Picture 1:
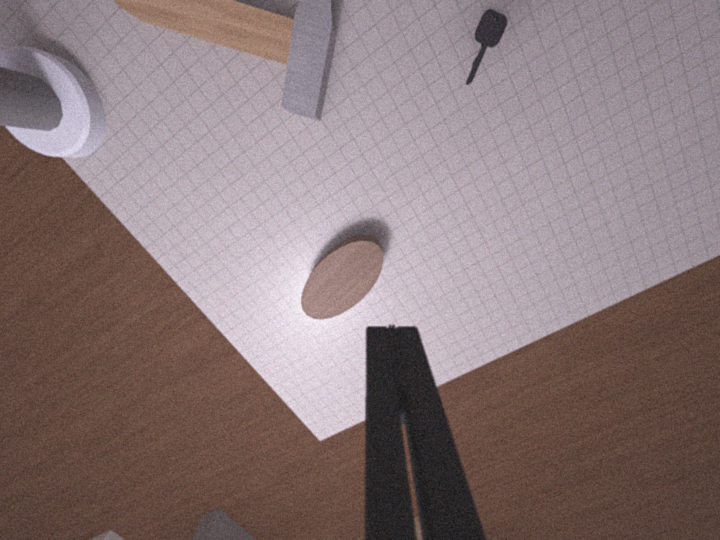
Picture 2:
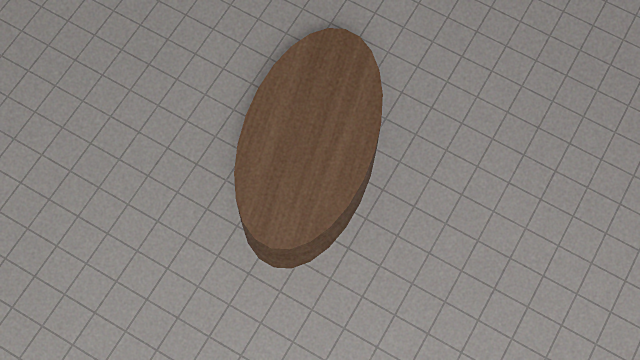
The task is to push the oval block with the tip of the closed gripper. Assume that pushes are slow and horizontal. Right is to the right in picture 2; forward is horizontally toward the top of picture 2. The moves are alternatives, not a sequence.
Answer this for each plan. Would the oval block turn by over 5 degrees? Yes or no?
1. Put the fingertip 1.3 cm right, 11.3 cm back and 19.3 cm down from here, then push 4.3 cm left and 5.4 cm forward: Yes
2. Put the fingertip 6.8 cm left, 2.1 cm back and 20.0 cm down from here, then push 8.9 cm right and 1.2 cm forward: Yes
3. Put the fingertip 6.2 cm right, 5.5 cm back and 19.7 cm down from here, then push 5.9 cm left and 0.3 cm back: No
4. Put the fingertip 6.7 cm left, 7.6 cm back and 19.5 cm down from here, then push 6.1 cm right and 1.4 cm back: Yes
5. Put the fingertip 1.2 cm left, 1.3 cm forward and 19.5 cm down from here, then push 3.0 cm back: No
